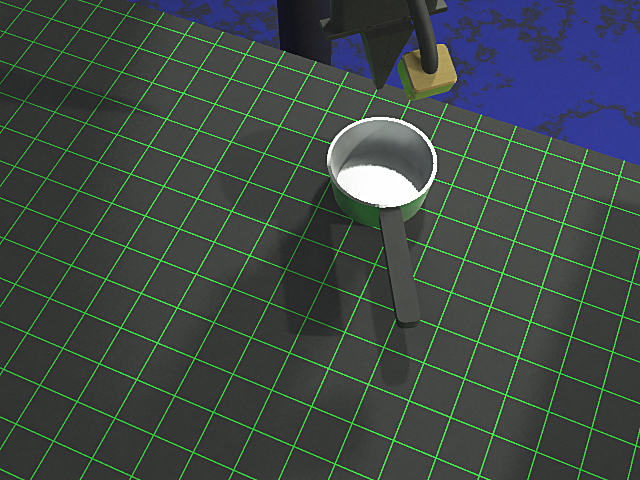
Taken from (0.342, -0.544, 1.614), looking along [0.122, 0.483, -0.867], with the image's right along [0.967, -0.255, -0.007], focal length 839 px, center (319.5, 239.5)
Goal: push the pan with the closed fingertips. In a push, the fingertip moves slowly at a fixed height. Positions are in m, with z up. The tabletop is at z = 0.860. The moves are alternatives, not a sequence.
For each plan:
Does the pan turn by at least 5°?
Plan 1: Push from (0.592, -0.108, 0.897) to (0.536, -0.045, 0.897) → Yes
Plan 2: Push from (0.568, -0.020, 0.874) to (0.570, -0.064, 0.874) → Yes
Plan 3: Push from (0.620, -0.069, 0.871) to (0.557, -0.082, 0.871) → No
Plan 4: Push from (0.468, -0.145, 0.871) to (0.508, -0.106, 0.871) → No
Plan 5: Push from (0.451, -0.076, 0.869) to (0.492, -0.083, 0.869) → No
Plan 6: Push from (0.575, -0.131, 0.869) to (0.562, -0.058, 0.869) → Yes
